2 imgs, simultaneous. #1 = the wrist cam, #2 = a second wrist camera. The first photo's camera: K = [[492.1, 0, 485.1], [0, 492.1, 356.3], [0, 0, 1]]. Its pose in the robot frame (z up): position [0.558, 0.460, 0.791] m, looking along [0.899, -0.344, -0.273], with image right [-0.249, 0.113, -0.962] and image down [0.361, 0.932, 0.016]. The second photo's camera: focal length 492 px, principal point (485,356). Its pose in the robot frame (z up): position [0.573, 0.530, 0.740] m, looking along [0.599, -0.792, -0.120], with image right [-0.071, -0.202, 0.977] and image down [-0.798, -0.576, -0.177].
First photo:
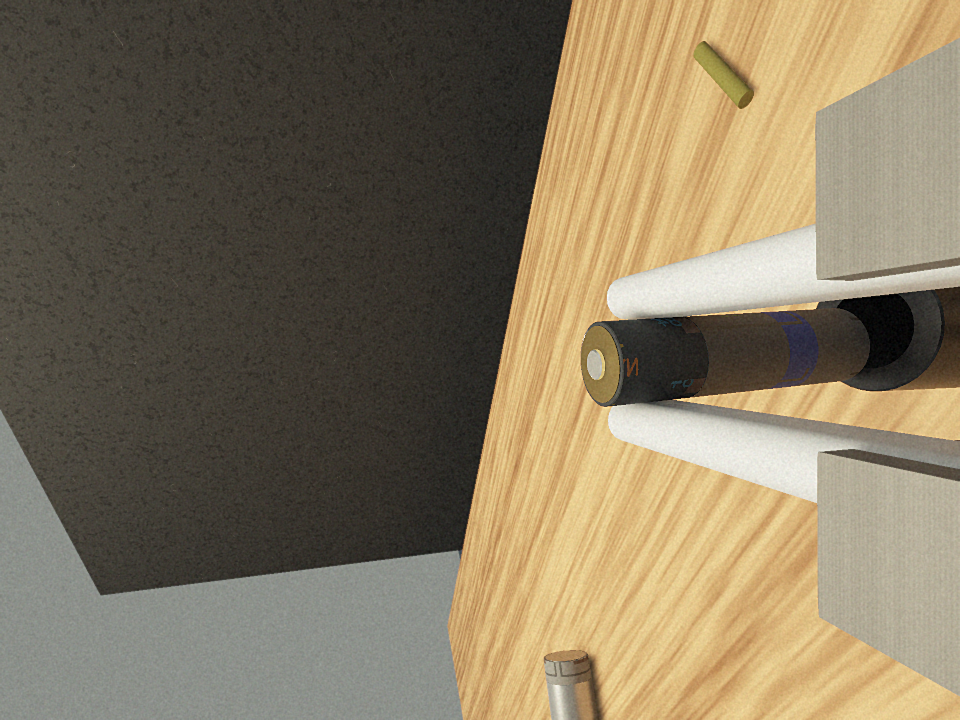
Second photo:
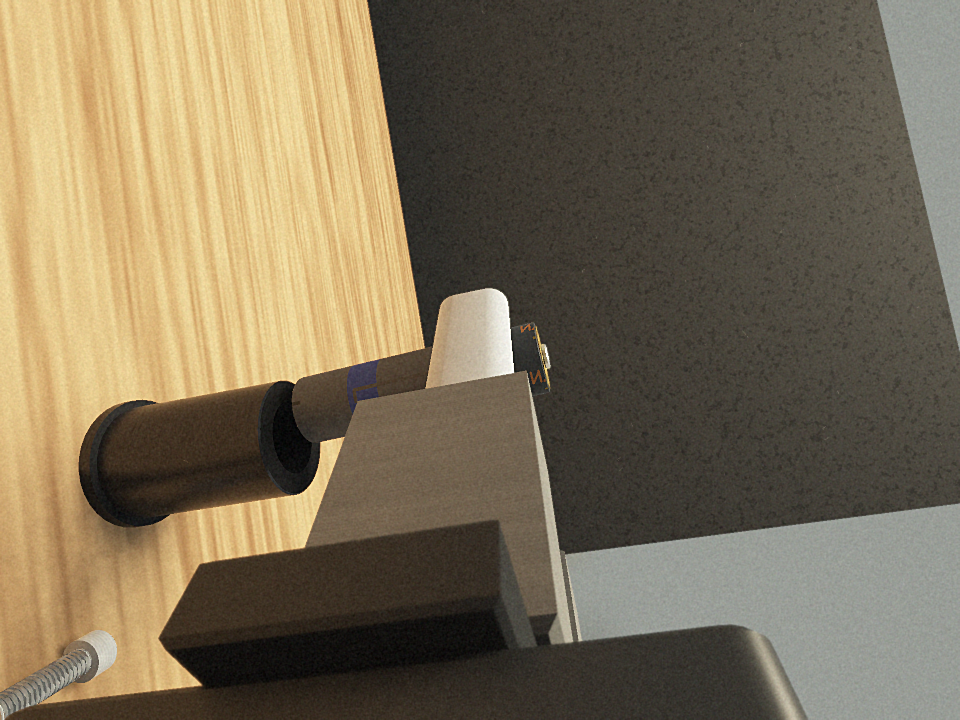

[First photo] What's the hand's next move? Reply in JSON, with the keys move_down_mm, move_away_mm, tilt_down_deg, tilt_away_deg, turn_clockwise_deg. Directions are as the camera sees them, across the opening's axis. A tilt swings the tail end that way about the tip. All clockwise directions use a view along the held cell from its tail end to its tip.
{"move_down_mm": -4.2, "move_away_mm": -5.1, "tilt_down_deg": -3, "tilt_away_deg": 0, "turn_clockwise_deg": 0}
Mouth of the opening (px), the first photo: (868,327)
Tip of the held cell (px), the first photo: (833,344)
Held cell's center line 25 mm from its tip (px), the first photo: (751,351)
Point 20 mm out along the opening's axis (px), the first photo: (803,327)
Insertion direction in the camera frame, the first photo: [0.96, -0.02, 0.27]
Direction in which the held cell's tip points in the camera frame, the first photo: [0.96, -0.07, 0.27]
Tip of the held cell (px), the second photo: (309,410)
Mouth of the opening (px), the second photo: (293,436)
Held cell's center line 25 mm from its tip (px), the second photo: (395,390)
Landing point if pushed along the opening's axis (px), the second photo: (293,412)
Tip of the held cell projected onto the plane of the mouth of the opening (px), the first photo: (848,344)
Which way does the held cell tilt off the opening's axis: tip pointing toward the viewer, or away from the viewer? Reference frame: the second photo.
Away
